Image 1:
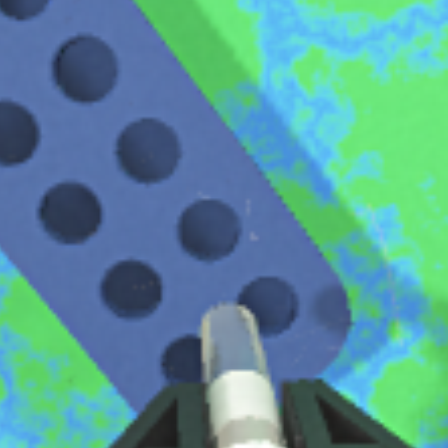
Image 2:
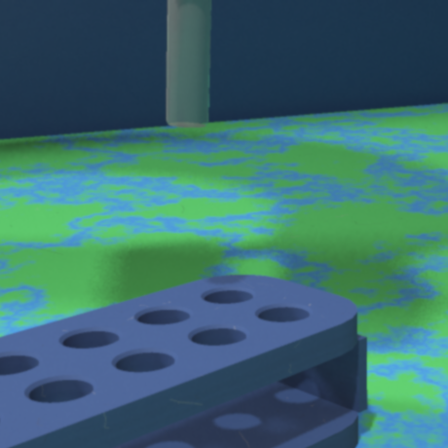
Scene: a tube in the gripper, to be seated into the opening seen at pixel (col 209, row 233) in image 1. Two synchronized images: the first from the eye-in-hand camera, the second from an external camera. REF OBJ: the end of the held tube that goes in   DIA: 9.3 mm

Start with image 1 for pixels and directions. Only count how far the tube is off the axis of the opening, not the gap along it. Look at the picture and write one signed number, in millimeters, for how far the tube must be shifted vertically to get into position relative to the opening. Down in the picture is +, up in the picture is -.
-8.0 mm

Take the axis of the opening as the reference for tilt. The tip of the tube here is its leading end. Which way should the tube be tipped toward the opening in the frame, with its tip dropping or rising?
dropping
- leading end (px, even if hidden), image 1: (228, 328)
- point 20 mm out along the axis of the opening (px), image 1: (212, 251)
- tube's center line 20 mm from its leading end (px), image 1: (236, 375)
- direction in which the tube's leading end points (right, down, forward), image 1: [0.00, -0.33, 0.94]
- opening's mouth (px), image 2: (163, 314)
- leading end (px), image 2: (187, 124)
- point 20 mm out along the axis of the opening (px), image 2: (157, 232)
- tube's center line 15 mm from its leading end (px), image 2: (188, 56)
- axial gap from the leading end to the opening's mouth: 43.9 mm
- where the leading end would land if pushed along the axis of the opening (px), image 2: (198, 310)
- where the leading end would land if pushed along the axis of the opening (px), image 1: (218, 272)
